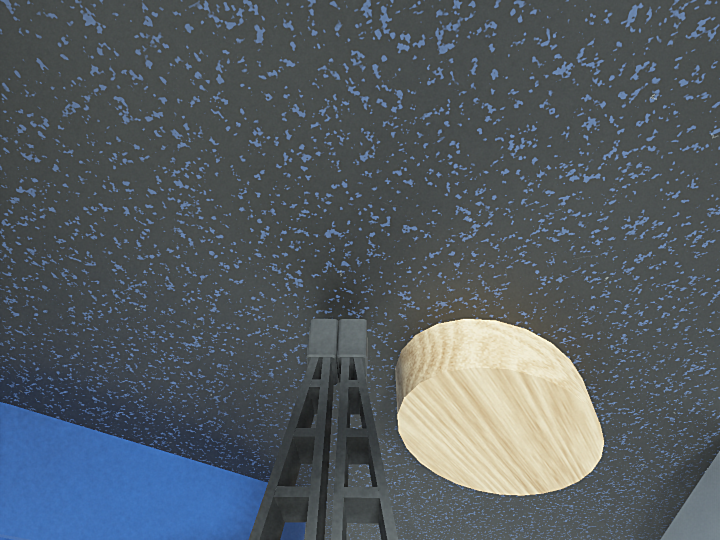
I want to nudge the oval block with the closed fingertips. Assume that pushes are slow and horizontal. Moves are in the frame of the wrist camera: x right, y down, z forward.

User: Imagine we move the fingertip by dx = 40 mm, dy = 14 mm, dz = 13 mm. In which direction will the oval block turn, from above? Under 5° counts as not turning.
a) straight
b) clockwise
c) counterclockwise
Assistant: b

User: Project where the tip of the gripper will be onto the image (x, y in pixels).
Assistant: (453, 368)

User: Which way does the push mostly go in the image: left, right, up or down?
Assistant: right

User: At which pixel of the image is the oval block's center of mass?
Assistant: (498, 422)
